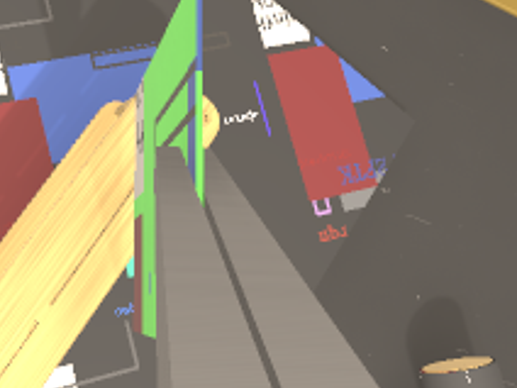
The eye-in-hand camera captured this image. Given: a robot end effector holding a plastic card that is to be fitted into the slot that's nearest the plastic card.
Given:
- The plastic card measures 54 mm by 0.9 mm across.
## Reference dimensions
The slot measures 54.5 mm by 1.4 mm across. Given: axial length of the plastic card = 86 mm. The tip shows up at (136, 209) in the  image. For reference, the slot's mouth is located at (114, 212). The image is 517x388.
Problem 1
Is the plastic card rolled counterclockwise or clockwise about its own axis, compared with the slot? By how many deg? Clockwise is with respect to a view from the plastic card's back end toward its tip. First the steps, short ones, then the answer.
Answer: Across its tip, its midline runs from (135, 324) to (137, 99)
Matched to the slot, that would run from (68, 299) to (201, 121)
So it's rolled about 36° counterclockwise
Answer: 36 deg counterclockwise
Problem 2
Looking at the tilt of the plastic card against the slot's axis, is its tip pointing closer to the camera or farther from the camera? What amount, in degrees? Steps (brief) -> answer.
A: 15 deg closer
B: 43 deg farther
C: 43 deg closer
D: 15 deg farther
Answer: If it were straight, the plastic card would be seen about 23° from end-on
It's seen about 8° from end-on
Its back end leans 23 - 8 = 15° closer to the camera, so its tip points farther from the camera
Answer: D
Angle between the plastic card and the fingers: 34 deg
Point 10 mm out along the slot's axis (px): (129, 207)
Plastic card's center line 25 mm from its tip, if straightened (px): (183, 194)
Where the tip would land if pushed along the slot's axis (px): (118, 214)
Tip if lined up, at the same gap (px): (131, 207)
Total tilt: 16 deg
